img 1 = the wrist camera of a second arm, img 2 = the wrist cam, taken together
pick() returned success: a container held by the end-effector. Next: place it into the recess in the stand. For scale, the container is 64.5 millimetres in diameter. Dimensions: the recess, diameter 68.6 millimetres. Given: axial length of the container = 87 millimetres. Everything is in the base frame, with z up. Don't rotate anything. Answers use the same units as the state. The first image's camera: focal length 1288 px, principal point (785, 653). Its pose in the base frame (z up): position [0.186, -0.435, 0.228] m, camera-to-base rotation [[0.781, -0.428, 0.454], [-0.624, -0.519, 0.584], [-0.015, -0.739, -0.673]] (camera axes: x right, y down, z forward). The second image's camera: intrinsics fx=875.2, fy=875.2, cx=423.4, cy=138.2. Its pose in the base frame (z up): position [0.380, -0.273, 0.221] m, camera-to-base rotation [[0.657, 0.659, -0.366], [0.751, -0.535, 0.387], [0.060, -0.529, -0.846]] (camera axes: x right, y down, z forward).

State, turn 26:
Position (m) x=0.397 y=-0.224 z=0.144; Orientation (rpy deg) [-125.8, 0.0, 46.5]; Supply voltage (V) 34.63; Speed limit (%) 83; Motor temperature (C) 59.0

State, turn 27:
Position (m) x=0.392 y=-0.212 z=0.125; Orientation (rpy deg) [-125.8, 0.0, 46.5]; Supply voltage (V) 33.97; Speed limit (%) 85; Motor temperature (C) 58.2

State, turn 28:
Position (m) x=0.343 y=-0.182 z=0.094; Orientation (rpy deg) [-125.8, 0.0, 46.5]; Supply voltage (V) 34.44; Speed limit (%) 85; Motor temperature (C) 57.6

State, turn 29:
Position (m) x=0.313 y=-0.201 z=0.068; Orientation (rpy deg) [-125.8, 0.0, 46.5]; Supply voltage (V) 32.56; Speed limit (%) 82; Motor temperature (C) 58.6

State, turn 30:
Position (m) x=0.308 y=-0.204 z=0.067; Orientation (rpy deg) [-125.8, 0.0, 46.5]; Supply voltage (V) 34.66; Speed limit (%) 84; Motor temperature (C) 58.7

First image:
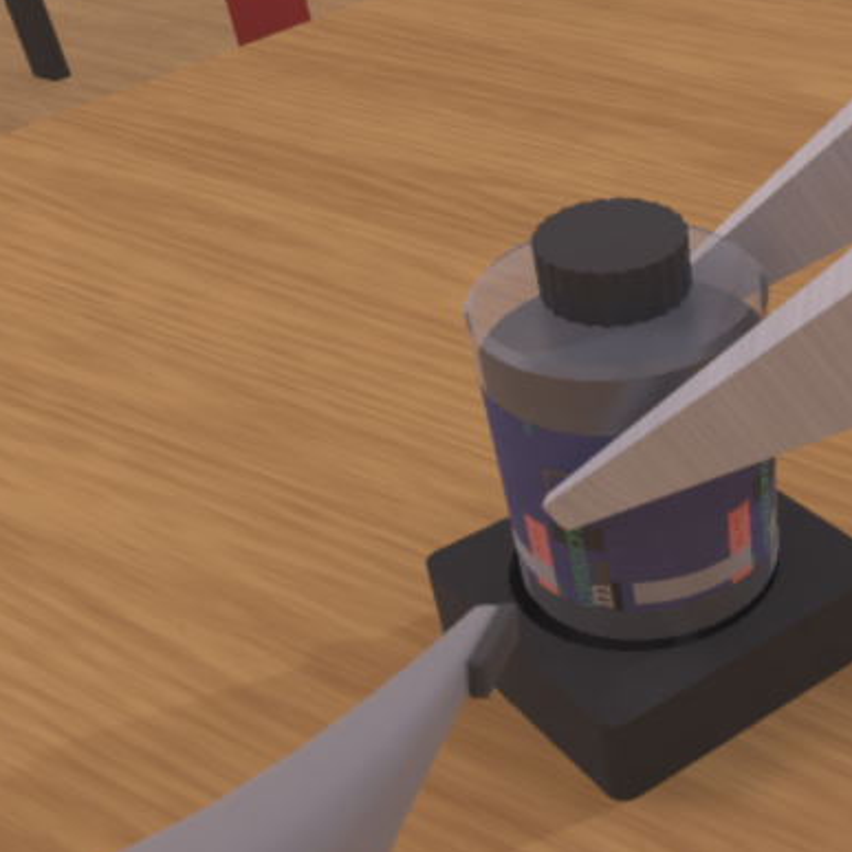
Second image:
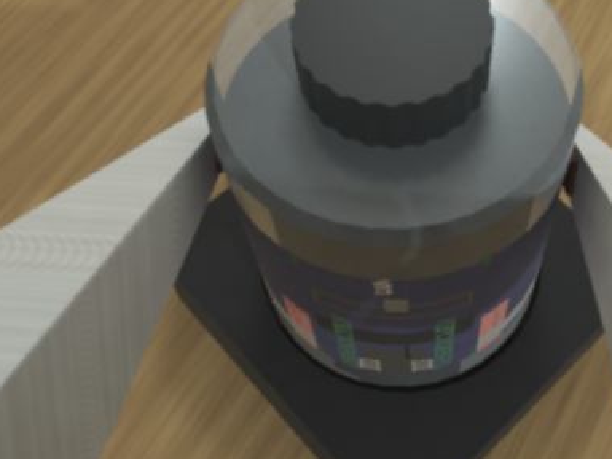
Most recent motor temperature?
58.7 C
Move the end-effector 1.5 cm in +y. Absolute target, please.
x=0.308 y=-0.189 z=0.067
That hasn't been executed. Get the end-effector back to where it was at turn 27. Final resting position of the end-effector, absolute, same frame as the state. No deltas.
x=0.392 y=-0.212 z=0.125
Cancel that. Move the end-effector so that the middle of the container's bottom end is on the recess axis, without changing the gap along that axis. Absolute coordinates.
x=0.307 y=-0.203 z=0.067
